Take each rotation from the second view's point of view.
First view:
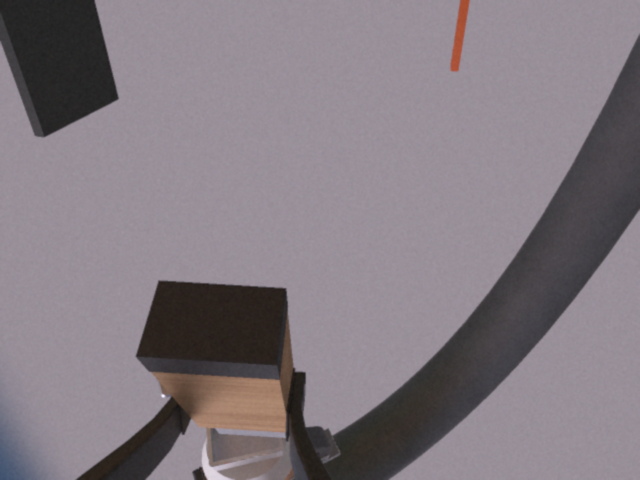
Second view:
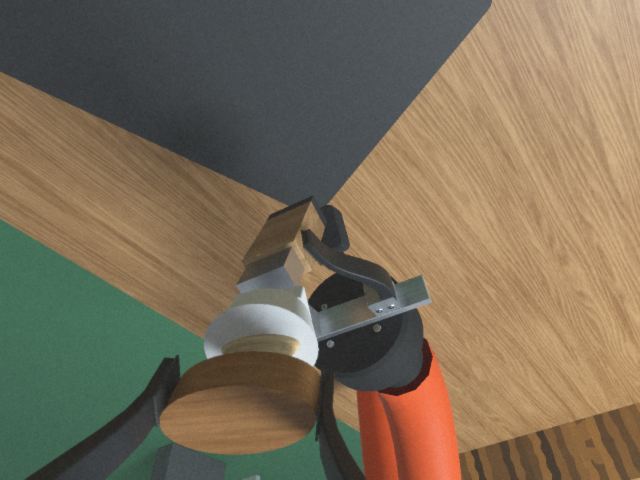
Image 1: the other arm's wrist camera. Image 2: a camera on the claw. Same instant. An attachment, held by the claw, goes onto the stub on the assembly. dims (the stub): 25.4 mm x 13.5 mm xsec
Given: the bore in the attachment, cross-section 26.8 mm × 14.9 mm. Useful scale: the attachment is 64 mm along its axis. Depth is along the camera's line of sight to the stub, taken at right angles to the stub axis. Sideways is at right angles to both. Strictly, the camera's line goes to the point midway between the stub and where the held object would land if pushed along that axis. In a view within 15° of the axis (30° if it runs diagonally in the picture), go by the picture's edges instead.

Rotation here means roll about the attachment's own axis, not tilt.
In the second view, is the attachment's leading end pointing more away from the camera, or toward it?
Away
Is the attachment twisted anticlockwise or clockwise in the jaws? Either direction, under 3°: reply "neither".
Anticlockwise
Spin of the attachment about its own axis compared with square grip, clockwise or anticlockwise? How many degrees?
Anticlockwise, 14°
